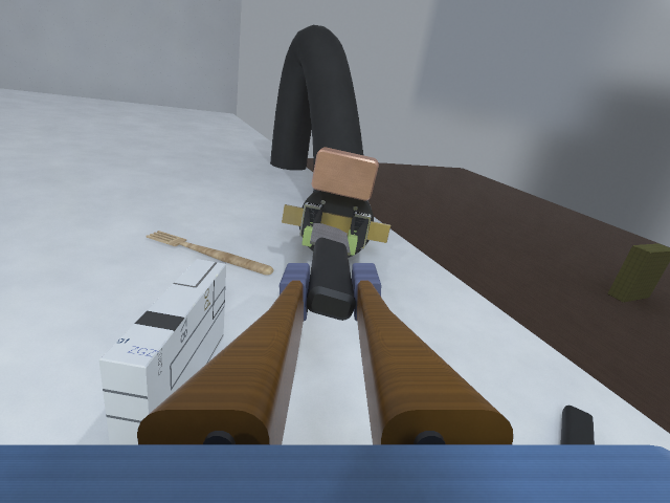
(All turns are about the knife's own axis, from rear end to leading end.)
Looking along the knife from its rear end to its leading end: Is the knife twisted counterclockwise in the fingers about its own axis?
no
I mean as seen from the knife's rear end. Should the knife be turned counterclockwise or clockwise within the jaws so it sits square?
counterclockwise
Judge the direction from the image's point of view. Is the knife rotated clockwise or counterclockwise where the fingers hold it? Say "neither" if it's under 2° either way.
clockwise
